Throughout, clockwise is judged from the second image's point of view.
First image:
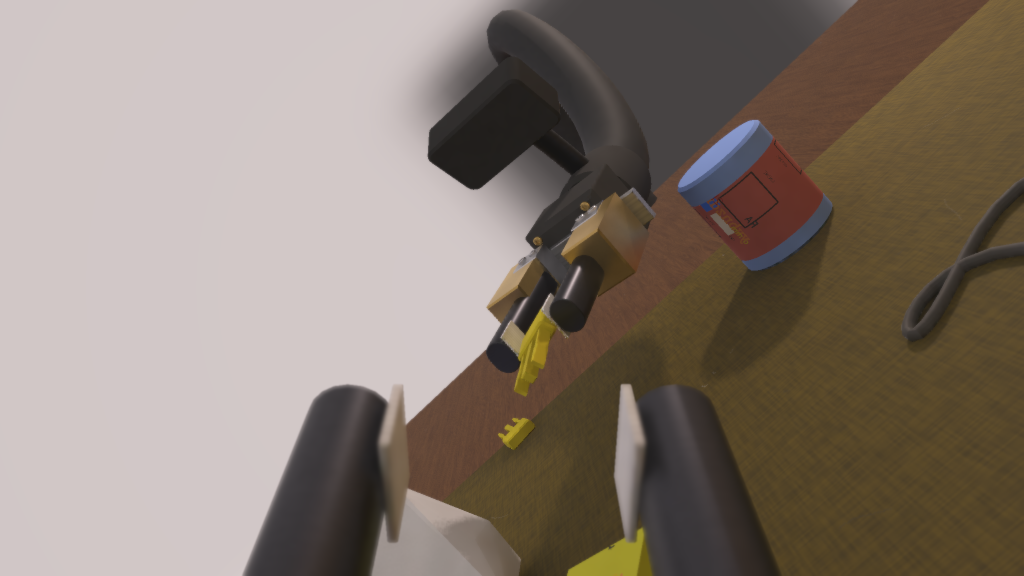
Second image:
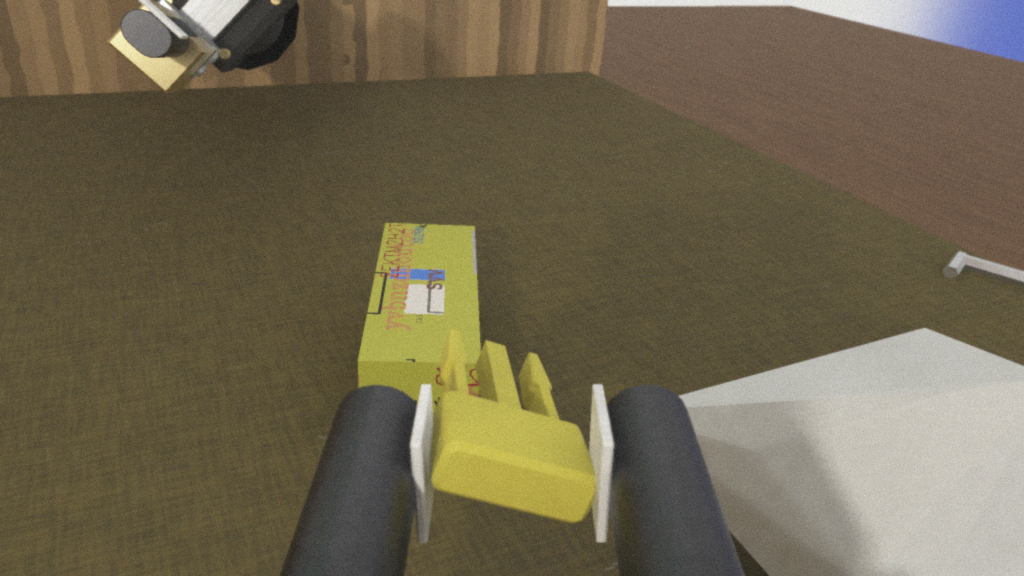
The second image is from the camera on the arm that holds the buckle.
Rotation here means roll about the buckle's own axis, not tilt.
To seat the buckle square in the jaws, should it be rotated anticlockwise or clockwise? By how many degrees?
Anticlockwise, 21°
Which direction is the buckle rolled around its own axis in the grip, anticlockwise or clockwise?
Clockwise
